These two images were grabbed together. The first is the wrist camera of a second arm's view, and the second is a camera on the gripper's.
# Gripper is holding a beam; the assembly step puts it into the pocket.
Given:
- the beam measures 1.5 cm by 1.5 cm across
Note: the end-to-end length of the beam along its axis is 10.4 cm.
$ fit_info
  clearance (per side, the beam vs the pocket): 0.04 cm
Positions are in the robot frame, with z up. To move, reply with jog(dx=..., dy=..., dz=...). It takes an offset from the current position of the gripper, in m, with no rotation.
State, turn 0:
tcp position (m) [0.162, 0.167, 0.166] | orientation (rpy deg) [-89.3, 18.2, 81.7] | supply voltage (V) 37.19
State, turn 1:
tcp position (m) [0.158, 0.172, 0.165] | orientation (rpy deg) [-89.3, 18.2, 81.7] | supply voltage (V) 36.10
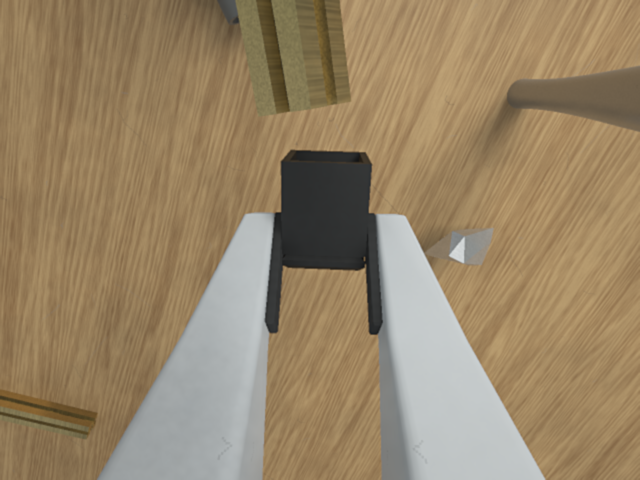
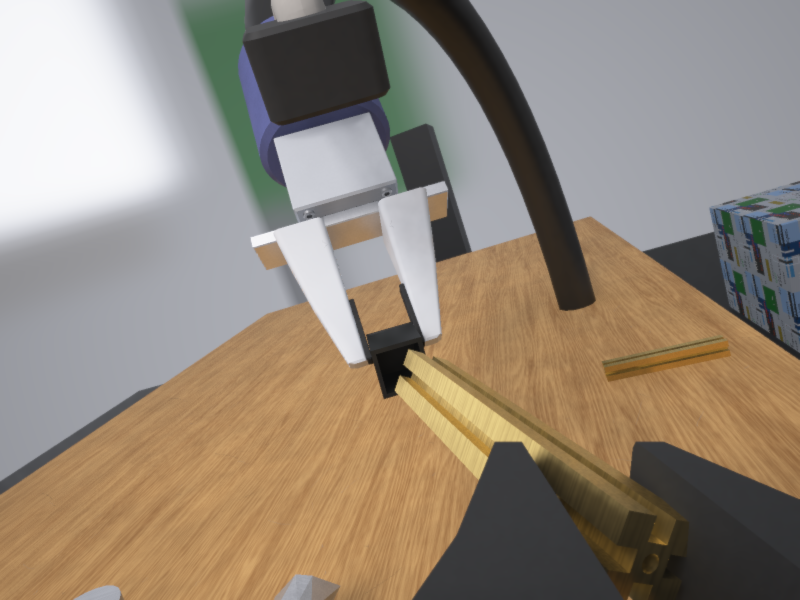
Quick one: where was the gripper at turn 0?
[0.162, 0.167, 0.166]
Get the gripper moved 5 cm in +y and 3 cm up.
jog(dx=0.000, dy=0.050, dz=0.030)
